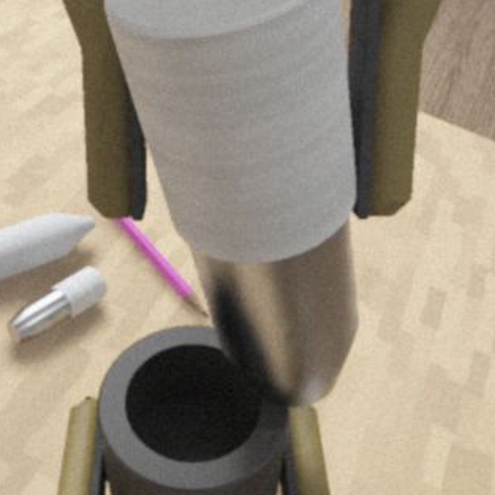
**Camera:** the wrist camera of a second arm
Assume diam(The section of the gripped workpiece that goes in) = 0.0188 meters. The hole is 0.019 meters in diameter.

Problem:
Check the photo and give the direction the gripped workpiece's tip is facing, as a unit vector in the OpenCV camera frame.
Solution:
[0.22, 0.73, 0.65]
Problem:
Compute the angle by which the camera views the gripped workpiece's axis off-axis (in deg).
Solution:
35°
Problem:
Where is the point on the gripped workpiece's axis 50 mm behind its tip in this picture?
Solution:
[236, 69]
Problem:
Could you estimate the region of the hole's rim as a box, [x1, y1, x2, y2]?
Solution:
[124, 344, 261, 462]
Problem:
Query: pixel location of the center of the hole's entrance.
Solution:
[193, 399]
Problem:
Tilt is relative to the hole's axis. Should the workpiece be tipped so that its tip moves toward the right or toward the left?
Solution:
Its tip should move toward the left.
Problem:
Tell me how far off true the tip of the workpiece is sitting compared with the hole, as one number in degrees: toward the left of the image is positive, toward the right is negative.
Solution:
-12°
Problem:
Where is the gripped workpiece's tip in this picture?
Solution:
[295, 369]
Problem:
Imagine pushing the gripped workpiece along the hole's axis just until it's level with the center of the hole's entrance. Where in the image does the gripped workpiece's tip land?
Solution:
[294, 375]
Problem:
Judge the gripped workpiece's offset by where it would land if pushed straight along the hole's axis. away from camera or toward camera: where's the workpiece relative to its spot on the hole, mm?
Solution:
away from camera, 6 mm
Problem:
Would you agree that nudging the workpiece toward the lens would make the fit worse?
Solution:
No
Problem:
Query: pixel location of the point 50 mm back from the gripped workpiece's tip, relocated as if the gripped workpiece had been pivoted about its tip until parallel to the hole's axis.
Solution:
[343, 59]
